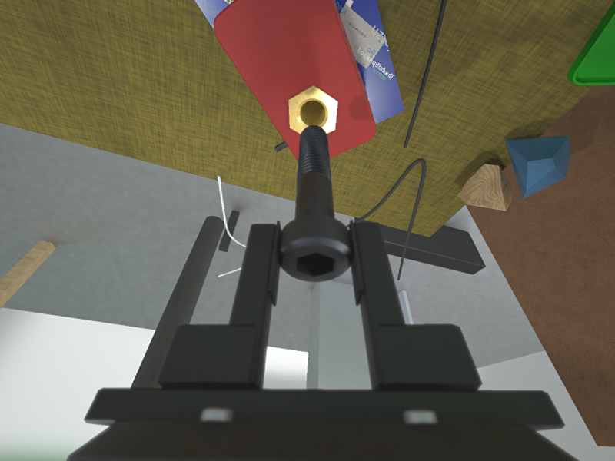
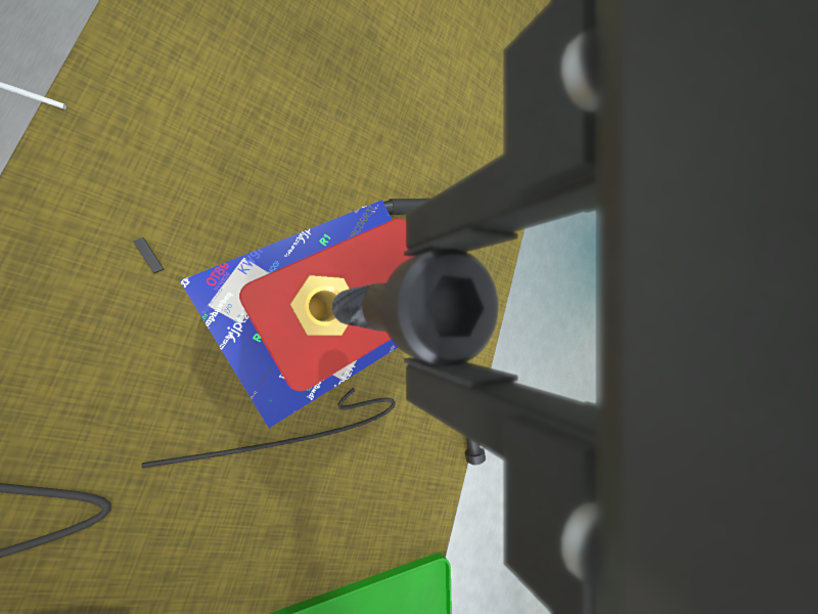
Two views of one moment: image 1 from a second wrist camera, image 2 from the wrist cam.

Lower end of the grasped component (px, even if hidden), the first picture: (313, 138)
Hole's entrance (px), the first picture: (312, 115)
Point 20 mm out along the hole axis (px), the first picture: (311, 129)
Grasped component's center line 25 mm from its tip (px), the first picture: (314, 163)
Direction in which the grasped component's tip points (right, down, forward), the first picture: [0.01, -0.74, 0.67]
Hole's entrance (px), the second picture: (325, 305)
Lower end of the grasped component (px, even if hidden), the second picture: (349, 306)
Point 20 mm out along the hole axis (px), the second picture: (333, 304)
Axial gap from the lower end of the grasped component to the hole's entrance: 36.9 mm
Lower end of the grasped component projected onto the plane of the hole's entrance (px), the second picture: (332, 309)
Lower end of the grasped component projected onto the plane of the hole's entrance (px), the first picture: (315, 110)
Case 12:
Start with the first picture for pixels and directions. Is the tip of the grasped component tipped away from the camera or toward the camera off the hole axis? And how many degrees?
0.6° away
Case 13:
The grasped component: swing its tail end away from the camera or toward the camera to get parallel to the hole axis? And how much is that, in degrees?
0.6° away
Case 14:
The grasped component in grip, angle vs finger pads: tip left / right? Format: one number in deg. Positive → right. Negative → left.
0.0
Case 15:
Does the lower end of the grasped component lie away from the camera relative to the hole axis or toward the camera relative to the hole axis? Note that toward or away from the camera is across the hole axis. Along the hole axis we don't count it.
Toward
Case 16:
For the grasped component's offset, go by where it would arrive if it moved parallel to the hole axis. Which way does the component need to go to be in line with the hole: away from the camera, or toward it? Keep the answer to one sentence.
It needs to go away from the camera.
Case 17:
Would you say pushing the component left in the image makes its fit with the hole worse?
No
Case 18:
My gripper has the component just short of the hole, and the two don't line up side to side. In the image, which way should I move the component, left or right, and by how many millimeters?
Left, 1.8 mm
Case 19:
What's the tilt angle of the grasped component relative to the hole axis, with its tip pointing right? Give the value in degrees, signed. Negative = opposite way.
-2.4
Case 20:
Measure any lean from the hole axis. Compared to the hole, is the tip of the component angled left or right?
Left.
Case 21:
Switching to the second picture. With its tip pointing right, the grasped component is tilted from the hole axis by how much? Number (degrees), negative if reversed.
-0.5
